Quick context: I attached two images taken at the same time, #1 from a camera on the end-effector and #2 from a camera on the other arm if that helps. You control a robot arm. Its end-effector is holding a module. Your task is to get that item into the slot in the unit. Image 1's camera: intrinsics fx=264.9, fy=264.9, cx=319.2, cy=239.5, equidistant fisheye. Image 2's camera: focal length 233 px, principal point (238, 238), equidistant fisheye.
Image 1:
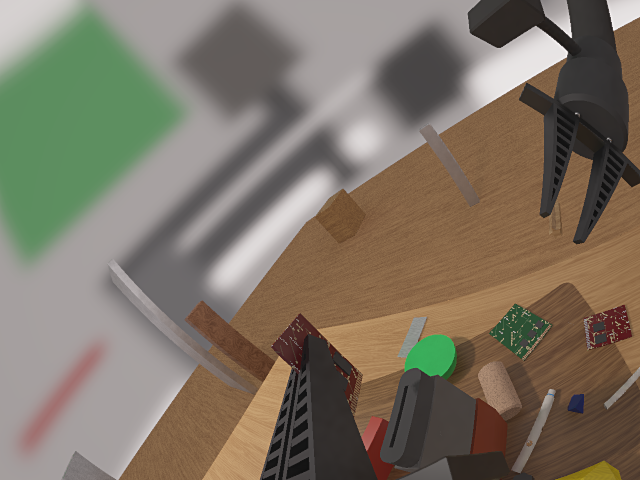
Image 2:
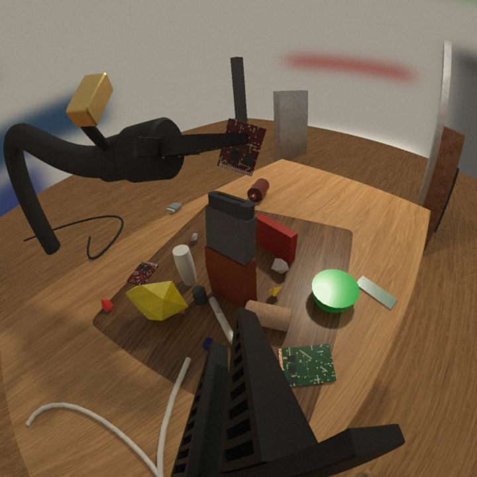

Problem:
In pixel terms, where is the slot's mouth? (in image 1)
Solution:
(399, 415)
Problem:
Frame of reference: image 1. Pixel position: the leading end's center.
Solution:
(358, 395)
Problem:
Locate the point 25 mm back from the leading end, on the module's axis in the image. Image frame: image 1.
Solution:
(325, 365)
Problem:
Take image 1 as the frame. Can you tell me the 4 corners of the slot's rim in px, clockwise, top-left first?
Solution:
(404, 386), (408, 385), (392, 447), (389, 447)
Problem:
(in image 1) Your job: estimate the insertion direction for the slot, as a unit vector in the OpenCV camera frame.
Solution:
[0.77, 0.63, 0.12]
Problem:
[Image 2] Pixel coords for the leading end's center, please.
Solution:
(234, 170)
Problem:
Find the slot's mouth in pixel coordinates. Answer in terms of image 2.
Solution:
(230, 197)
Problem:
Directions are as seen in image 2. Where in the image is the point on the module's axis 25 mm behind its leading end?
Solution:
(240, 148)
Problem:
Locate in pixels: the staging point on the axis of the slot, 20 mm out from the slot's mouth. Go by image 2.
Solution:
(230, 180)
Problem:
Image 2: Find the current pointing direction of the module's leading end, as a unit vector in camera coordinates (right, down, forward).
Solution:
[-0.25, 0.77, 0.59]
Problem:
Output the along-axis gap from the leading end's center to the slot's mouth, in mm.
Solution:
29.7
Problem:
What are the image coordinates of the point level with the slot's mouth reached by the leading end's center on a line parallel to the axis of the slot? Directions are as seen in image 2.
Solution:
(233, 196)
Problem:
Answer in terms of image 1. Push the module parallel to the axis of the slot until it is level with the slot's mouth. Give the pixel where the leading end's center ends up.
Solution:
(394, 414)
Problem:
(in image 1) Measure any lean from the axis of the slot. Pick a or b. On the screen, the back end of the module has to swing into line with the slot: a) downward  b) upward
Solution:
a
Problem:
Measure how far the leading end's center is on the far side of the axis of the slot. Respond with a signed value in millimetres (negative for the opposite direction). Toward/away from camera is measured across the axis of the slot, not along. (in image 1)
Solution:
+4.4
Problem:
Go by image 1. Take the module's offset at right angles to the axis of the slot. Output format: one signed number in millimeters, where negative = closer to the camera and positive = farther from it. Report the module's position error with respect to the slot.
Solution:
4.4
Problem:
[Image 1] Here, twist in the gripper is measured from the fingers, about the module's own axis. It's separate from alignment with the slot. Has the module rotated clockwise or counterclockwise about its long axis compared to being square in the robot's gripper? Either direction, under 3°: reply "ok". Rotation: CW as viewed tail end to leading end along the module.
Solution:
counterclockwise
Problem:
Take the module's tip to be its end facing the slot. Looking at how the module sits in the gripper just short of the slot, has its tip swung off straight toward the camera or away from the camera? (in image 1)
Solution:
Its tip has swung 8° toward the camera.
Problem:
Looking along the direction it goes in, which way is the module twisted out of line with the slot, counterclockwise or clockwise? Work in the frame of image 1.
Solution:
It's twisted 27° counterclockwise out of line.
